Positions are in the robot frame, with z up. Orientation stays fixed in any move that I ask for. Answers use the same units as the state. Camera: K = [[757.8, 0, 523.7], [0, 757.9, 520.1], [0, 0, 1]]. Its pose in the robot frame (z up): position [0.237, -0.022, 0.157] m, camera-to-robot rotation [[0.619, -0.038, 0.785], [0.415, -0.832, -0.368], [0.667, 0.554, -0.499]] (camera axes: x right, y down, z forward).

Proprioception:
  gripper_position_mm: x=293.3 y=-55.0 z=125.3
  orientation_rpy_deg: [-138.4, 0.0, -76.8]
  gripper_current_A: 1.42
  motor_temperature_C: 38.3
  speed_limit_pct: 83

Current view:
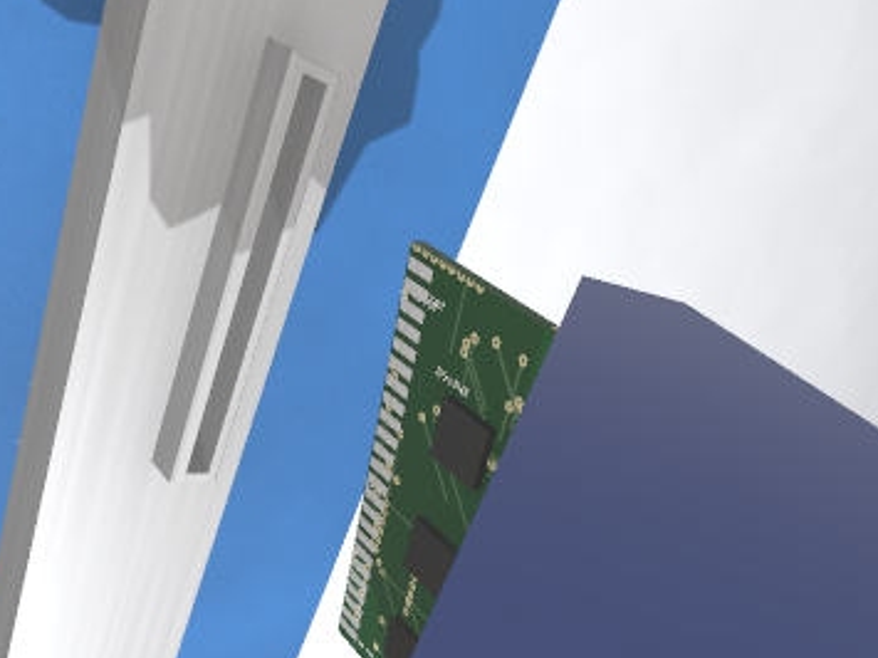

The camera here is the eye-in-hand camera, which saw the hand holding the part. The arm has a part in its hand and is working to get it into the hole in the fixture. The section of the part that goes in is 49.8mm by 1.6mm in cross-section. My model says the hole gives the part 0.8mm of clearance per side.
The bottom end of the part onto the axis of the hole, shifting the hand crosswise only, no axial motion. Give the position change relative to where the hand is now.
x=-2.1 y=7.2 z=0.0
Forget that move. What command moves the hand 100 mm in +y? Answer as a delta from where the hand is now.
x=0.0 y=100.0 z=0.0
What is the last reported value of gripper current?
1.42 A
